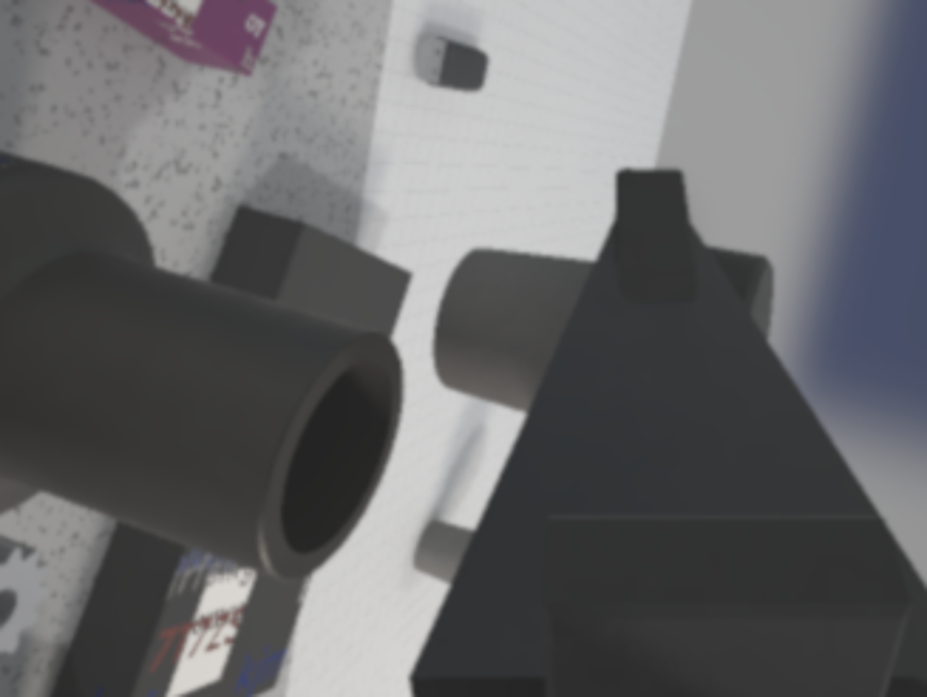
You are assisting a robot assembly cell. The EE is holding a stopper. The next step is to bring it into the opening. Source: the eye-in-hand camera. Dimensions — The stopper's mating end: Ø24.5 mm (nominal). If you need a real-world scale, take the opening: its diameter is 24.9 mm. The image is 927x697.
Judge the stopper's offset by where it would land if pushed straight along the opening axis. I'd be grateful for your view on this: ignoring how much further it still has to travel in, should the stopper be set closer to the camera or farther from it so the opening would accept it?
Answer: closer

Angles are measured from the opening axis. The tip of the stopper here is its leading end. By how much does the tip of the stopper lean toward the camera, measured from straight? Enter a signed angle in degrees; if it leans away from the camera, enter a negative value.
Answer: -4°

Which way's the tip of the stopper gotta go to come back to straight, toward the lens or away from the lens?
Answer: Toward

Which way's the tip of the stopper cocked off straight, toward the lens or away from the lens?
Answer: Away

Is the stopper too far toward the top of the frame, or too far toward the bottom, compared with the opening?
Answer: Too far toward the top

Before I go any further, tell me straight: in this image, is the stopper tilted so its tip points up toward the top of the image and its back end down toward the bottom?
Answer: No

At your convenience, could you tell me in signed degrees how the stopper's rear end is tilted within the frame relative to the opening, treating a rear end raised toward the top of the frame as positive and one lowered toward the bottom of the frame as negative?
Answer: +3°
